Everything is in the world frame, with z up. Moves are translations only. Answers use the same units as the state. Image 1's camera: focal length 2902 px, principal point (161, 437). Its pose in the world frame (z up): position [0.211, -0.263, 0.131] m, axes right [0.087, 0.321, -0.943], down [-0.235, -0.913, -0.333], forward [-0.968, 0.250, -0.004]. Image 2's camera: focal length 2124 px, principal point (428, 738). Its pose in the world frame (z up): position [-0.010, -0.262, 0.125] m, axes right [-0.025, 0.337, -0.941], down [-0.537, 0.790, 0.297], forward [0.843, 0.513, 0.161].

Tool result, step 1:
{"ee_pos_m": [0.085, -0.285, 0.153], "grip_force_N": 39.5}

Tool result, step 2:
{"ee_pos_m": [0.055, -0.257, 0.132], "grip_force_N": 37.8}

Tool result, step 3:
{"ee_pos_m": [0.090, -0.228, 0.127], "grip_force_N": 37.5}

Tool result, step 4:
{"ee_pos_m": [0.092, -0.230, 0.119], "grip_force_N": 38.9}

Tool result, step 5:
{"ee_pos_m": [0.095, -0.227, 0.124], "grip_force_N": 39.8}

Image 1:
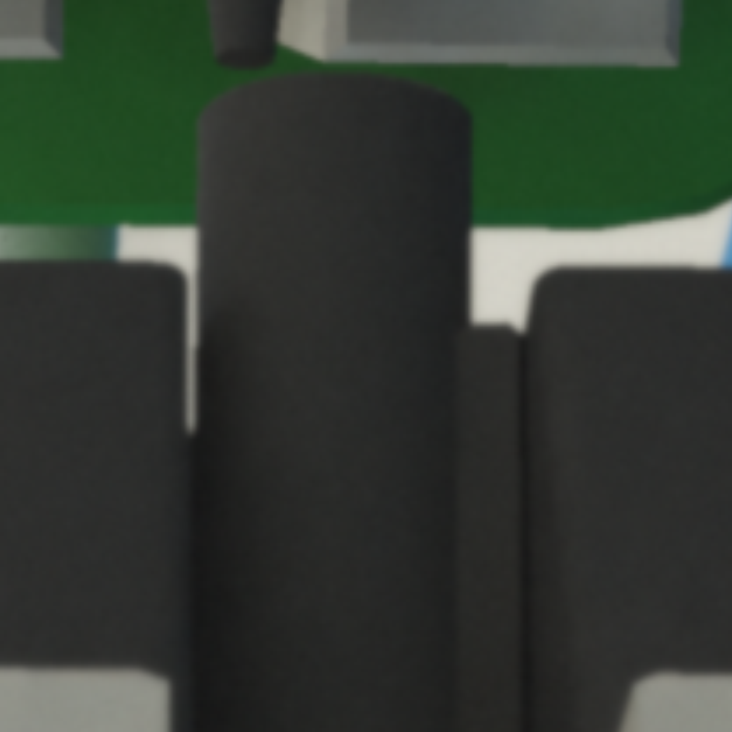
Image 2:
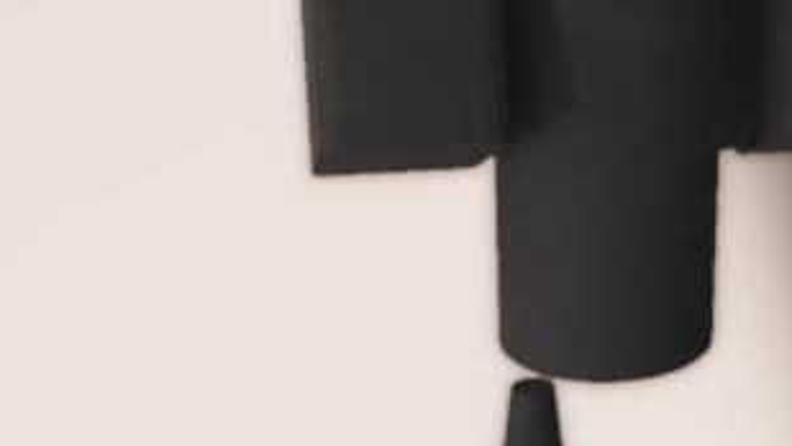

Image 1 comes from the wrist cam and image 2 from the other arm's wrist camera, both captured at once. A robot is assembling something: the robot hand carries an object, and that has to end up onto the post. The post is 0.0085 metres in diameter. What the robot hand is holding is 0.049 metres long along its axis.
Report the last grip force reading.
39.8 N
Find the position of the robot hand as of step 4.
[0.092, -0.230, 0.119]
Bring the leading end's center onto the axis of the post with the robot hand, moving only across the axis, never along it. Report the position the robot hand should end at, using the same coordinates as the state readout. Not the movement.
[0.095, -0.228, 0.128]
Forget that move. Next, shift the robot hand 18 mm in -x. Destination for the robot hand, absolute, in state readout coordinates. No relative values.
[0.077, -0.227, 0.124]
